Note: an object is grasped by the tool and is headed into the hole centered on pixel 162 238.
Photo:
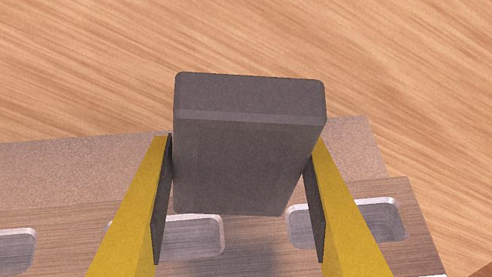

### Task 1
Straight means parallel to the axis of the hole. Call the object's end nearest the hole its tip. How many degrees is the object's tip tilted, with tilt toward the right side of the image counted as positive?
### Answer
-4.5°
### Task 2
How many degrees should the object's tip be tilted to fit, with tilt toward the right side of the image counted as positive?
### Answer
4.5°
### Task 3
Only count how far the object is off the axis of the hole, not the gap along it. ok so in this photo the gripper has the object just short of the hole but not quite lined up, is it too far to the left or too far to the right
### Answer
too far to the right
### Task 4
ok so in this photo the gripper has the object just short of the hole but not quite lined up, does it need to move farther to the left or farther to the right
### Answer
farther to the left
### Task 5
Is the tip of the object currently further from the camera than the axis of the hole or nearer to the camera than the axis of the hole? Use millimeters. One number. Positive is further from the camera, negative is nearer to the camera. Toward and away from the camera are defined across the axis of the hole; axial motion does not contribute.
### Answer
1
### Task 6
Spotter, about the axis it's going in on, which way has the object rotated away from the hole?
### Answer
Clockwise
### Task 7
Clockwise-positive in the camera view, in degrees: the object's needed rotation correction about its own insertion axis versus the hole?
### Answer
-4.4°
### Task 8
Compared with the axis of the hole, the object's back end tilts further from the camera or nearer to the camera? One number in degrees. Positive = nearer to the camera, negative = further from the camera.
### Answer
18.0
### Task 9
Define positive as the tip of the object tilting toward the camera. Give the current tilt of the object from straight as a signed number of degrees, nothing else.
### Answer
-18.0
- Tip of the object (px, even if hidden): [228, 198]
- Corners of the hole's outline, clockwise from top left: [106, 223], [218, 214], [221, 253], [102, 264]
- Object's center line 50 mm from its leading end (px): [245, 120]
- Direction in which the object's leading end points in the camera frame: [-0.11, 0.47, 0.87]
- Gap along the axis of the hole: 16 mm
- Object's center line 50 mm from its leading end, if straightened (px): [221, 75]
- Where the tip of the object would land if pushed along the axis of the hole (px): [229, 227]
